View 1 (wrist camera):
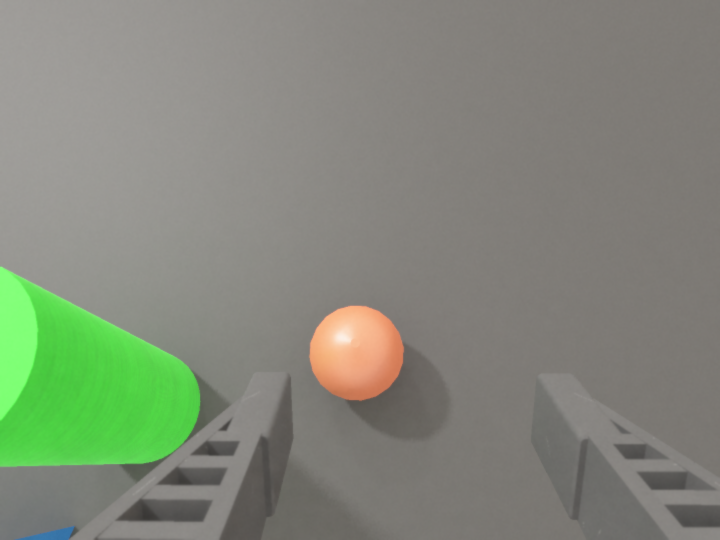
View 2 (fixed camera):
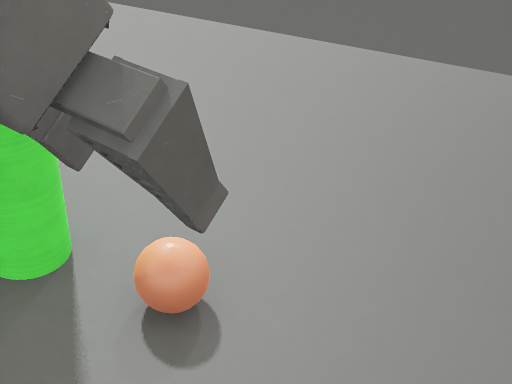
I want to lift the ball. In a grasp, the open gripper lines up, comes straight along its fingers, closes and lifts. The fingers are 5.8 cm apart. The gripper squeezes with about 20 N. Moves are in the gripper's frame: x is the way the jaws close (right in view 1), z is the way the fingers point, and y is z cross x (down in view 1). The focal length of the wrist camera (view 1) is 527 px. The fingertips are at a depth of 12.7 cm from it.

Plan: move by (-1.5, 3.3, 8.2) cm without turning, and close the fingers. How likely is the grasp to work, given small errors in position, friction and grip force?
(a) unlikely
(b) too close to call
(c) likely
c

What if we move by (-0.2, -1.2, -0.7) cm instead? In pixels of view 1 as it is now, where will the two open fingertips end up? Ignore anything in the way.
(277, 374) and (538, 376)

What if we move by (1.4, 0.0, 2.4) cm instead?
(352, 363) and (556, 364)

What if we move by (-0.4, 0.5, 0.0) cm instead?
(278, 423) and (516, 425)

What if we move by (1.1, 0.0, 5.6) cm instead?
(346, 323) and (516, 324)
